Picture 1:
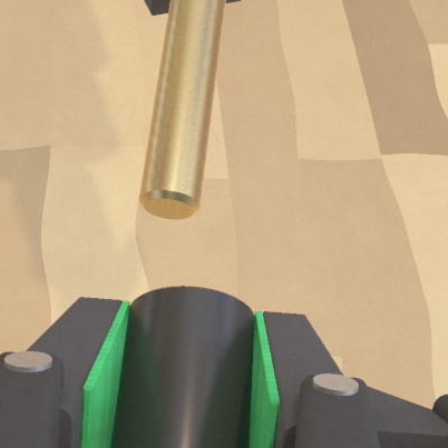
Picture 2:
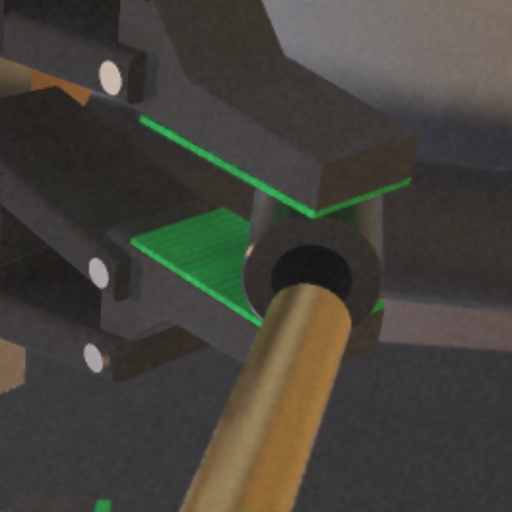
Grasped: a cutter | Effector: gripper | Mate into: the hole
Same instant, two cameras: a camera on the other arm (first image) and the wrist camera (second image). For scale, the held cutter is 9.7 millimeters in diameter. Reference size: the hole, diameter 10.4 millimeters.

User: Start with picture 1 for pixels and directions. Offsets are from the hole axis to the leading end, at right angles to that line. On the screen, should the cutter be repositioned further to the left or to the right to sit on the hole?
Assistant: It should be repositioned further to the right.
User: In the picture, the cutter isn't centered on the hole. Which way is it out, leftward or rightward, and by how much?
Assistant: Leftward, 5 mm
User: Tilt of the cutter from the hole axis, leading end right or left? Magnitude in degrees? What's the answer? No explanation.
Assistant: Left, 1°
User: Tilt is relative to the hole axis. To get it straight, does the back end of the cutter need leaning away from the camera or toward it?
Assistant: Away from the camera
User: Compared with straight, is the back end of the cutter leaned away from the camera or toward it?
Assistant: Toward the camera
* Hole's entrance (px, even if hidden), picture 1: (192, 313)
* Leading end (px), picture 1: (168, 209)
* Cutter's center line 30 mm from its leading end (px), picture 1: (191, 51)
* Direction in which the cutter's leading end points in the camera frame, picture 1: [-0.09, 0.92, -0.38]
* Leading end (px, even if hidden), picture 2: (310, 317)
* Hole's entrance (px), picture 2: (311, 280)
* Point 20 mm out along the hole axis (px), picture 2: (304, 366)
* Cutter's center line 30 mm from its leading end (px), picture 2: (249, 476)
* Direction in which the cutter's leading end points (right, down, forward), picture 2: [0.23, -0.54, 0.81]
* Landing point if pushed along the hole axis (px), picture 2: (316, 245)
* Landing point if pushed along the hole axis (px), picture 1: (157, 310)
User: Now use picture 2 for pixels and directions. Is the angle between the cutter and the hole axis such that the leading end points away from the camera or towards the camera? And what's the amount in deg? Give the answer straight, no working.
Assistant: Towards, 1°
